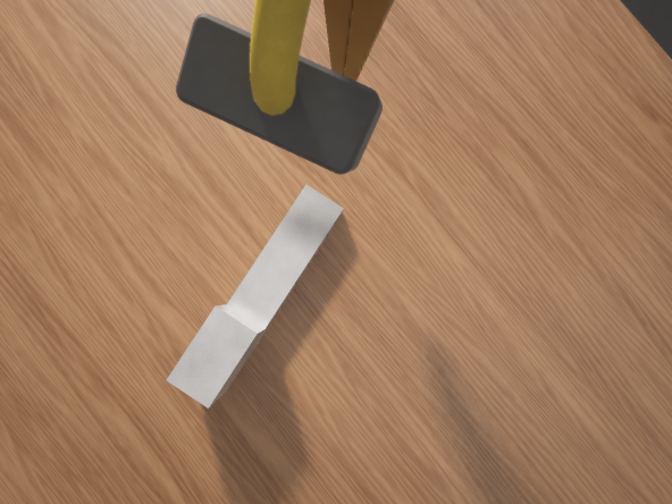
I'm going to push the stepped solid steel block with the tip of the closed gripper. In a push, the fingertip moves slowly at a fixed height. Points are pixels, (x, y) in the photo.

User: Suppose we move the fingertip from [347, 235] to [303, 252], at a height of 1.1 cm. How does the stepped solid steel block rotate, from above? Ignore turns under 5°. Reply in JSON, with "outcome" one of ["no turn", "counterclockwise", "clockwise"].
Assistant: {"outcome": "counterclockwise"}
